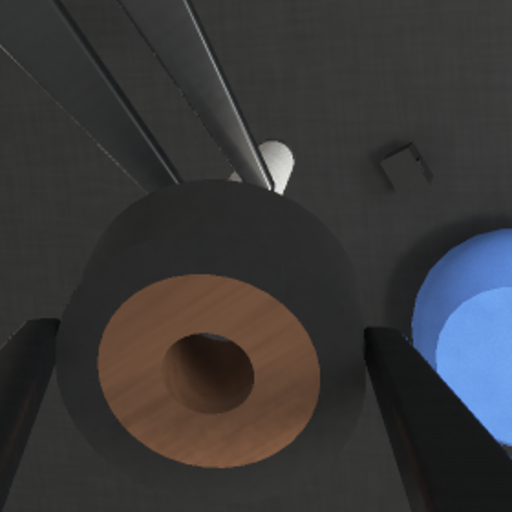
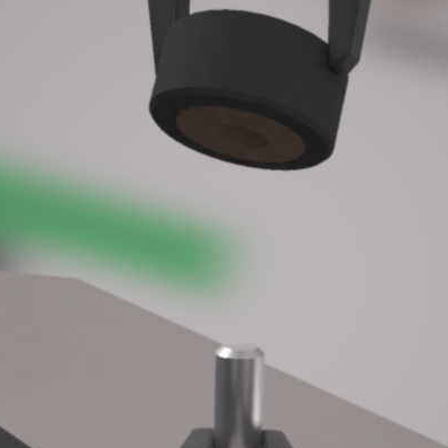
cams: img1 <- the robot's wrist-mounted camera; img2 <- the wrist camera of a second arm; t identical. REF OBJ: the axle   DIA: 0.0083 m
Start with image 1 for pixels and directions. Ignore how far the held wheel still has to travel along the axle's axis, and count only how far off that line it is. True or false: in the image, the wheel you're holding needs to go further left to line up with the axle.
True
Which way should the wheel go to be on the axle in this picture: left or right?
left
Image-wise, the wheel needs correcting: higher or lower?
Higher
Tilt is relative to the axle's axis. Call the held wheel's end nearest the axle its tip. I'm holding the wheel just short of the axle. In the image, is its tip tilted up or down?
Up
